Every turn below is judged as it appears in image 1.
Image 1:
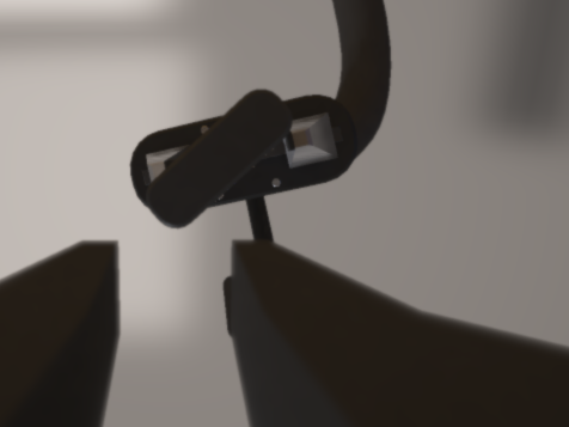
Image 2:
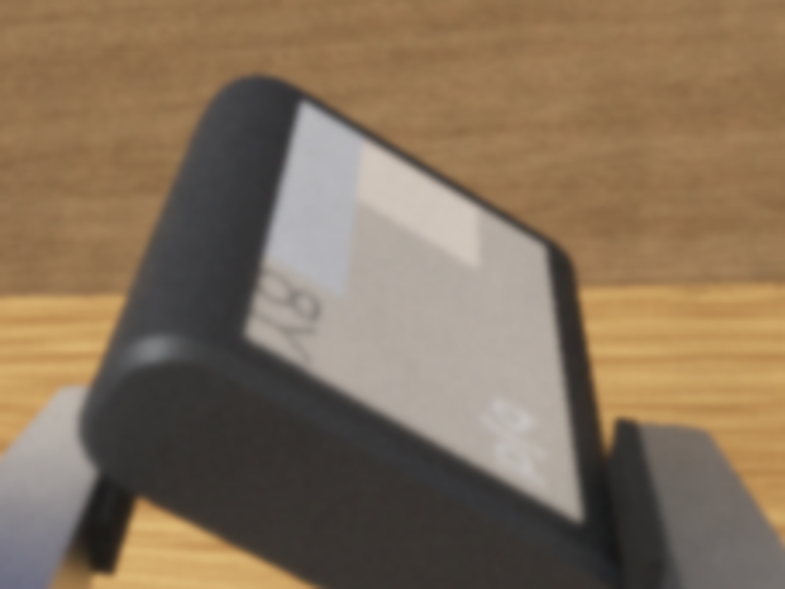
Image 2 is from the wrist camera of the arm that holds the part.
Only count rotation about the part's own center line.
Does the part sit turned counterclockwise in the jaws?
Yes
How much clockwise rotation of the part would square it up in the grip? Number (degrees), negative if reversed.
29.8
